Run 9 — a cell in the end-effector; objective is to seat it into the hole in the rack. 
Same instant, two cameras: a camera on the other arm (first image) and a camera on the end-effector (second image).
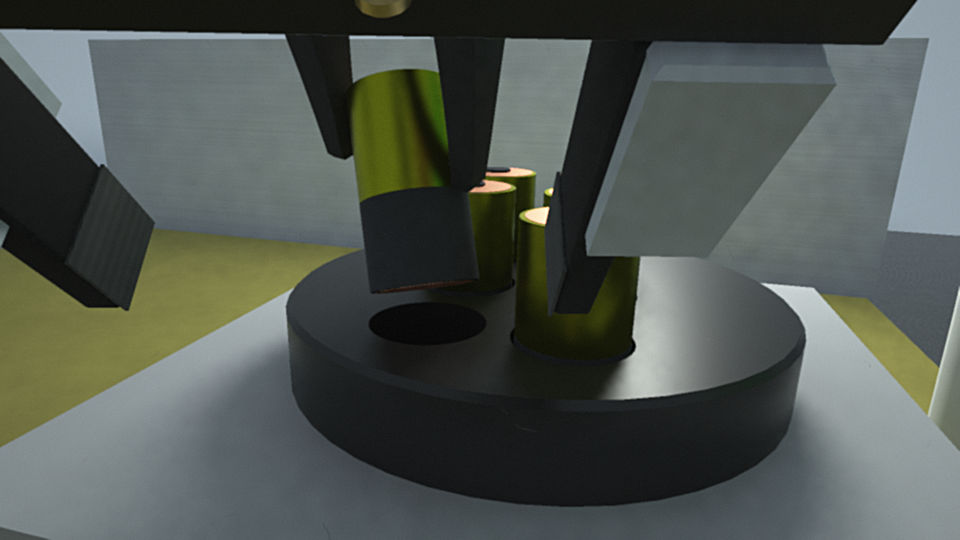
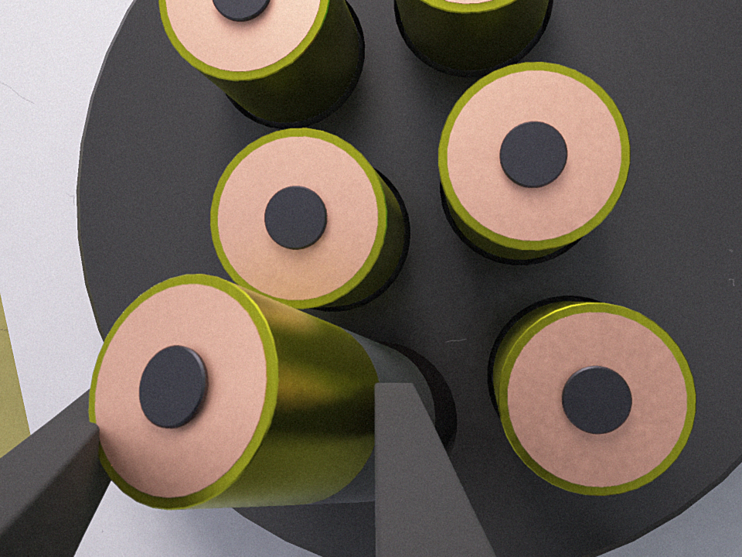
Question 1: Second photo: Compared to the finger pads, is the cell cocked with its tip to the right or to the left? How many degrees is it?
25° right
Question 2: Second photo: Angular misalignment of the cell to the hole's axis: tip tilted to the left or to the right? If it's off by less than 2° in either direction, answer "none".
right
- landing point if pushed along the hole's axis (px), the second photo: (369, 413)
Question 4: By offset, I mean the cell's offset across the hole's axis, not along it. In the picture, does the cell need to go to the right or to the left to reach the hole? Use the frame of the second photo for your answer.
It needs to go to the right.
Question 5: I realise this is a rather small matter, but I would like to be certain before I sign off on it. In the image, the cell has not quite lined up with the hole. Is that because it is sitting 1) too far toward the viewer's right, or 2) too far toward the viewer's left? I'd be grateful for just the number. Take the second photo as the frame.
2
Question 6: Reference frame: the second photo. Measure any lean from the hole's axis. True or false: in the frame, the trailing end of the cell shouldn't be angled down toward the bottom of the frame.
False
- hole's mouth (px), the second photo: (377, 420)
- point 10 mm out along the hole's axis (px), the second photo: (371, 428)
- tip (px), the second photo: (362, 420)
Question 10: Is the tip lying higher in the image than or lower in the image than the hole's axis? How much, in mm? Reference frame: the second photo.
2 mm higher
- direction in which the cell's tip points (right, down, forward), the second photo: [0.42, 0.24, 0.87]
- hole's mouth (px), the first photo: (428, 321)
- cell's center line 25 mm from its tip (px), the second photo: (303, 410)
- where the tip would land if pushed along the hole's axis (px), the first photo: (425, 318)
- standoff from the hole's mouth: 10 mm
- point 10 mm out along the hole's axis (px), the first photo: (427, 290)
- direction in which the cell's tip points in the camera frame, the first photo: [0.13, 0.99, -0.06]
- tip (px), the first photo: (425, 287)
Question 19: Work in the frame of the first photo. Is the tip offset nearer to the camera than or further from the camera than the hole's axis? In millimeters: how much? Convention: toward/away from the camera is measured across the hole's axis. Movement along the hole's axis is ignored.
2 mm further
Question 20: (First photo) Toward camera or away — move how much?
2 mm toward the camera.
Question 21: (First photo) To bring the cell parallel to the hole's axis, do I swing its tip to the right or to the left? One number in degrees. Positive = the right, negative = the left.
-7
